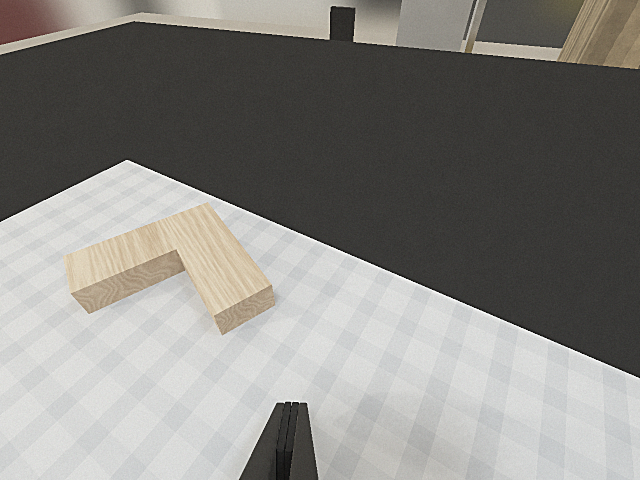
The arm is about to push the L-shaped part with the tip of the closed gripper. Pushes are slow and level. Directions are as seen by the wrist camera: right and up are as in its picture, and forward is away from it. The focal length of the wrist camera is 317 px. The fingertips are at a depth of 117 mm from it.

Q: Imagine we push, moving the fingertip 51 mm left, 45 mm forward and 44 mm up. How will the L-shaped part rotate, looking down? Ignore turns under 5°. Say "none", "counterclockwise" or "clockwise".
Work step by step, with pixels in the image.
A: The push goes from (291, 415) to (200, 281).
In the image, it goes mostly up.
The center of mass is at (181, 261). Projected to the push's height, it's at (178, 256).
The push's line passes through the center of mass.
Pushing up, through the center of mass, slides it with almost no turn.
Answer: none
